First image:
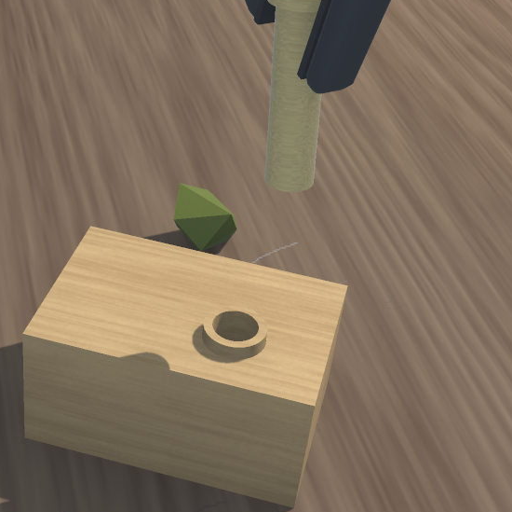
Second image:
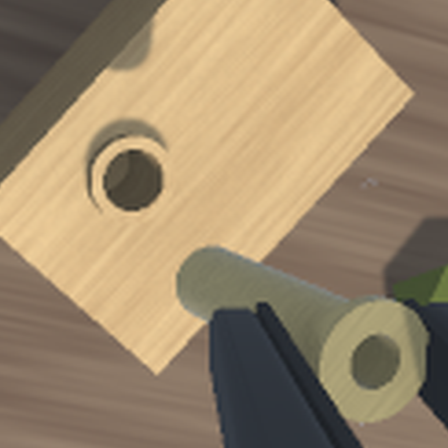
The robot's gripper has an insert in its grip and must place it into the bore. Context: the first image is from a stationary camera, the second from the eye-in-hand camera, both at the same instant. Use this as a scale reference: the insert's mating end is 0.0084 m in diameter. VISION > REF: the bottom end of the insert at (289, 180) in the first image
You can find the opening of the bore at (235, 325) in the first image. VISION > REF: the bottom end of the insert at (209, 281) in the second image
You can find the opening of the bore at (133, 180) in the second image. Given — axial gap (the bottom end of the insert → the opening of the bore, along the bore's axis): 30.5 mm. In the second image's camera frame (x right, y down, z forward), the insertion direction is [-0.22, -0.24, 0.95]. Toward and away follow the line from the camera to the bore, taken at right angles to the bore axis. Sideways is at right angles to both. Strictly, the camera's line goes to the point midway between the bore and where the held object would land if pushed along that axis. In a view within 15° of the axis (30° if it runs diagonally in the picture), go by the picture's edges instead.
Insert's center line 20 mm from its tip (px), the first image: (297, 71)
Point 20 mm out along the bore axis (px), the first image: (247, 239)
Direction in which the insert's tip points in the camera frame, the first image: [-0.04, 0.85, 0.53]
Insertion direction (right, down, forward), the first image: [-0.10, 0.79, 0.60]
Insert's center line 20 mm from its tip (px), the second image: (296, 324)
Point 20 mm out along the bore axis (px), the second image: (179, 204)
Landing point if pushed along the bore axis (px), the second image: (134, 231)
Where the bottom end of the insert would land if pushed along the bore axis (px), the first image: (268, 315)
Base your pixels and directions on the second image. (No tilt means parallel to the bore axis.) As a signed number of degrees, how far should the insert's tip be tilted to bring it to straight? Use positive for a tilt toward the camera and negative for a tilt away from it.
-5°
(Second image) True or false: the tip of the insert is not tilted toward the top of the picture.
True
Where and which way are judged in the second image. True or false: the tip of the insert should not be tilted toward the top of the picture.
False
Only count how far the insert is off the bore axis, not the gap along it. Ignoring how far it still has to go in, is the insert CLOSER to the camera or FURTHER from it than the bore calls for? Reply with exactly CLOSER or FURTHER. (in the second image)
FURTHER
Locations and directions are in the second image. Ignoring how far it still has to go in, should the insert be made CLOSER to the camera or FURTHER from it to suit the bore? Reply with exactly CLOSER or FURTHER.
CLOSER
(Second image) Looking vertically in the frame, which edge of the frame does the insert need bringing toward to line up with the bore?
The top edge
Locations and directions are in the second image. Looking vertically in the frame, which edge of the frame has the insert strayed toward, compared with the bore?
The bottom edge
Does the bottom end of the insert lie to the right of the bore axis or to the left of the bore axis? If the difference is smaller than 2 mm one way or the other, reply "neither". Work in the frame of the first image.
Right
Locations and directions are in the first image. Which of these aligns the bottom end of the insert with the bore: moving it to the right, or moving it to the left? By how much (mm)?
6 mm left
